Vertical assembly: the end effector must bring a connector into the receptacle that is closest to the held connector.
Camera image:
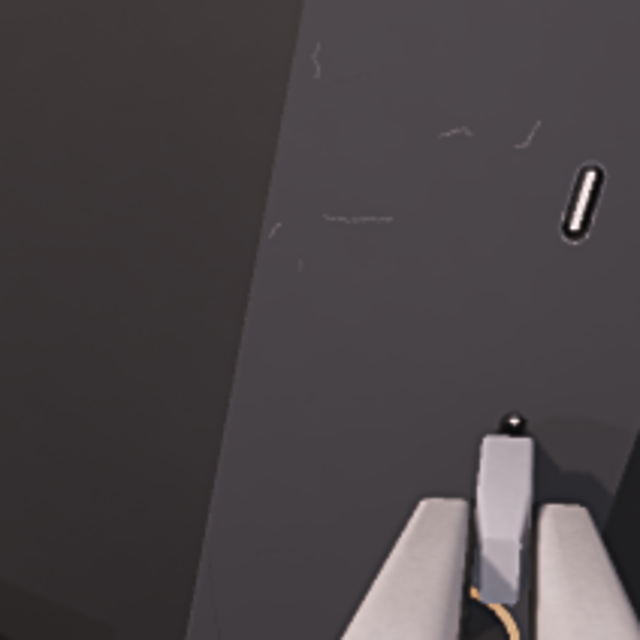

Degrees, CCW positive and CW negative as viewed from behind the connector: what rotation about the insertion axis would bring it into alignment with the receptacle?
-13°
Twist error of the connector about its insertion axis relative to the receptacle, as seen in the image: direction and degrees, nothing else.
counterclockwise 13°
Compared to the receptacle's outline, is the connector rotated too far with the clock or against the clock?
against
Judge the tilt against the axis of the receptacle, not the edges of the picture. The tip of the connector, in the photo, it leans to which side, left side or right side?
right
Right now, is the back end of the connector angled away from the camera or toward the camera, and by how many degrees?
Away from the camera, 3 degrees
